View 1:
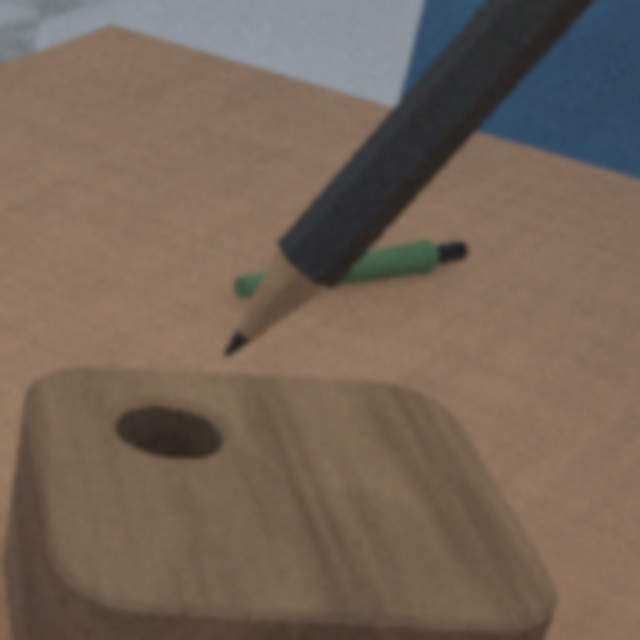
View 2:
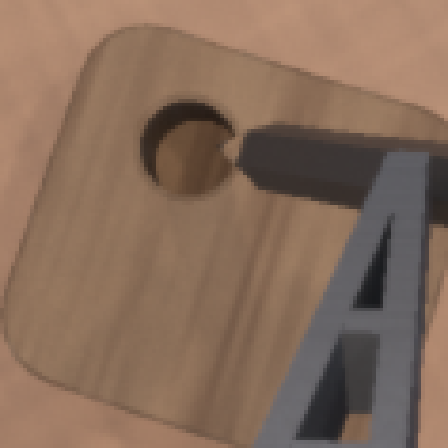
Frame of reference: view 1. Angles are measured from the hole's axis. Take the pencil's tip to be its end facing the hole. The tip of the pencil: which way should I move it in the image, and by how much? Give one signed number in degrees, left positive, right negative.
-28°

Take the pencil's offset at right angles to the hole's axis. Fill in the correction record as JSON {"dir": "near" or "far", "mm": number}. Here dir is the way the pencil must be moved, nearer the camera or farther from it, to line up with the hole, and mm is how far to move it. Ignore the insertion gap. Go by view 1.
{"dir": "near", "mm": 2}

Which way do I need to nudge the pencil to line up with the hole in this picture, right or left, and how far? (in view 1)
Left, 6 mm
